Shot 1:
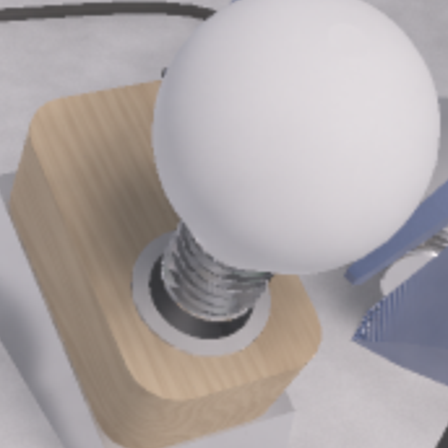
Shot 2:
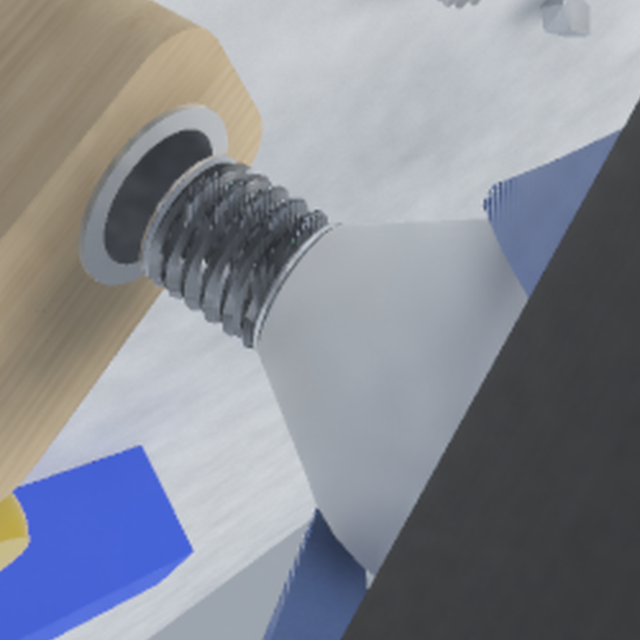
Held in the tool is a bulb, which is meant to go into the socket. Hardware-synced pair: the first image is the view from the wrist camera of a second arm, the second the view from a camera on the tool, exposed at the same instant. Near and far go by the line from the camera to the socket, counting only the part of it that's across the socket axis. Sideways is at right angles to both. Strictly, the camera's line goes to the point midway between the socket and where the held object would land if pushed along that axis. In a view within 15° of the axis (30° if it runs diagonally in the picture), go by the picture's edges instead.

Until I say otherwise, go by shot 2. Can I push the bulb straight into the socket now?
Yes. It's lined up and straight, so guide it straight in.
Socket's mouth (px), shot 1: [202, 290]
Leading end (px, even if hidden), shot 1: [210, 276]
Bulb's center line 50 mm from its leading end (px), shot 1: [278, 159]
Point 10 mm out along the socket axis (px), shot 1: [214, 270]
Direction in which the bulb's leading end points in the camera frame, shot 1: [-0.25, 0.45, 0.86]
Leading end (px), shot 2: [188, 215]
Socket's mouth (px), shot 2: [161, 197]
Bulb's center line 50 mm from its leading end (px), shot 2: [431, 372]
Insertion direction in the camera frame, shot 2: [-0.83, -0.46, 0.31]
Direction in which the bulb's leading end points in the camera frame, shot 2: [-0.83, -0.46, 0.31]
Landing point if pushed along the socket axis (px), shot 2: [160, 197]
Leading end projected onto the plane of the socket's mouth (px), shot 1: [202, 289]
